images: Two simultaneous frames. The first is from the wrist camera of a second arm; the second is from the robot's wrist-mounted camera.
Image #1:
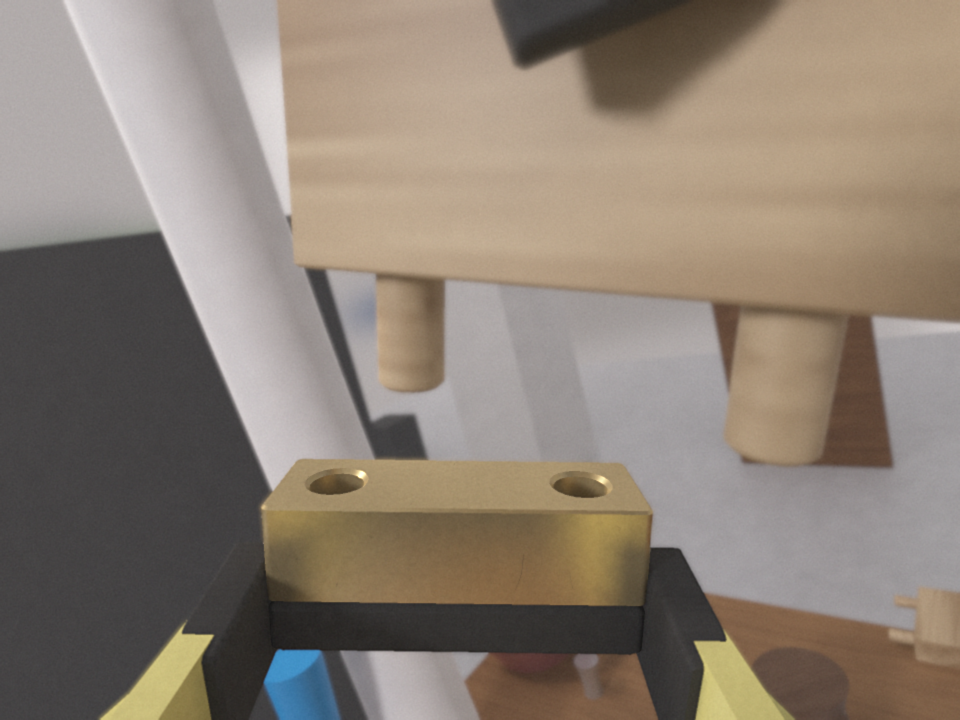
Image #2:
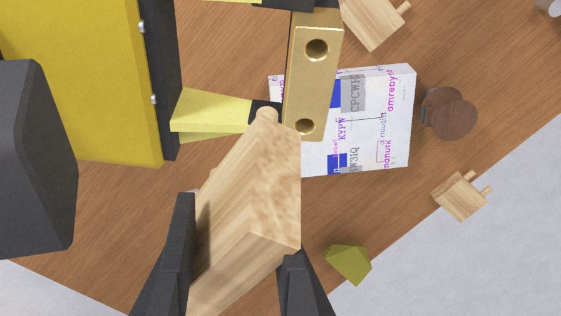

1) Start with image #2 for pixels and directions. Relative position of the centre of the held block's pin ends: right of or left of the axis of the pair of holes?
Left
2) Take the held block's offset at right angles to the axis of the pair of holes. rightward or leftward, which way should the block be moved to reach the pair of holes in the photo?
rightward
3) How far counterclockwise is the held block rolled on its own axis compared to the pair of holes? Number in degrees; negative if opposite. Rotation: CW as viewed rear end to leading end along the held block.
-27
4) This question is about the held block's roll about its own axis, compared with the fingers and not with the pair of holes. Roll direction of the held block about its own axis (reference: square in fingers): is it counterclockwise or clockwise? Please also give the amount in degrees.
27° clockwise
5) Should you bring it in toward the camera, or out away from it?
In toward the camera
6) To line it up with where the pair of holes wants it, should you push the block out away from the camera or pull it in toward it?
Pull in
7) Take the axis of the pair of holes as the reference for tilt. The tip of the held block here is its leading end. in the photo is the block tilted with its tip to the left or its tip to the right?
right
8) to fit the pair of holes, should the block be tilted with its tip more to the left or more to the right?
left
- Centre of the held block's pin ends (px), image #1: x=565, y=412
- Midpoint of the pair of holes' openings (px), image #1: x=458, y=482
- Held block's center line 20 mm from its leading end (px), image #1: x=578, y=208
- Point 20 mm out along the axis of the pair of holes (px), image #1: x=459, y=353
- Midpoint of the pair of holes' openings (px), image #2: x=310, y=91
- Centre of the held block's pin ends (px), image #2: x=241, y=145
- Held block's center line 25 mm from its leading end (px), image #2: x=235, y=198
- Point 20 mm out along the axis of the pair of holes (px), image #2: x=313, y=126
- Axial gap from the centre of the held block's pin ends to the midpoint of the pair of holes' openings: 19 mm
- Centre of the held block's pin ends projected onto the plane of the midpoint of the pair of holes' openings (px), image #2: x=244, y=110
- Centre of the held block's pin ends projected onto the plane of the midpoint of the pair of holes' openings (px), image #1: x=557, y=583
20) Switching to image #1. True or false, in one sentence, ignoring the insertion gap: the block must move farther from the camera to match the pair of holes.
True, it must move farther from the camera.
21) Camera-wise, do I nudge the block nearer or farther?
farther
